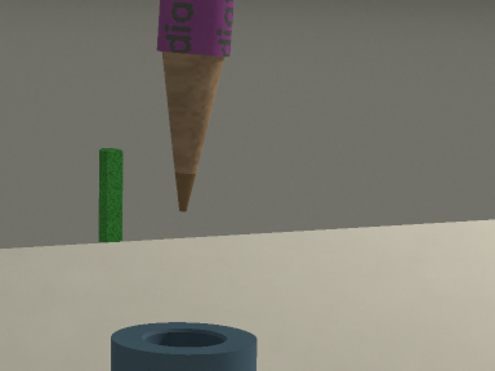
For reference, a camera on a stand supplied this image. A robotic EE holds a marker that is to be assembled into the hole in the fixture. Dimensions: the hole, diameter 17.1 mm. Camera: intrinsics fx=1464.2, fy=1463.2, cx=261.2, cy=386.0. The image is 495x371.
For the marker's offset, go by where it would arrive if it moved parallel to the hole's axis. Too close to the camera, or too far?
Too close.

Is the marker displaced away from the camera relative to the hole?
No

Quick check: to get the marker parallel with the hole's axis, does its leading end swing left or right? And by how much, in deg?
Right, 2.7°

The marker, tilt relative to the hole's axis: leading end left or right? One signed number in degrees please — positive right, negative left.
-2.7

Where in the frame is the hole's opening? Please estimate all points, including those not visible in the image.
(184, 337)

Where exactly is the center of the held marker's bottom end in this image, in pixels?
(182, 211)

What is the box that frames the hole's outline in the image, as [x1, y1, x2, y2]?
[144, 329, 224, 346]

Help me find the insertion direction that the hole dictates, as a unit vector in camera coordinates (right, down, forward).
[-0.03, 0.97, 0.25]

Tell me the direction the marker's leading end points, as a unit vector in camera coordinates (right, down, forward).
[-0.08, 0.97, 0.23]

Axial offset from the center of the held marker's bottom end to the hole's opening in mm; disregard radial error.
28 mm

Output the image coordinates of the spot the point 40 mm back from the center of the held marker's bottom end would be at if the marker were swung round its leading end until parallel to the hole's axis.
(186, 14)

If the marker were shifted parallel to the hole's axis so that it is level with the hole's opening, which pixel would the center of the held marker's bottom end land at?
(180, 341)
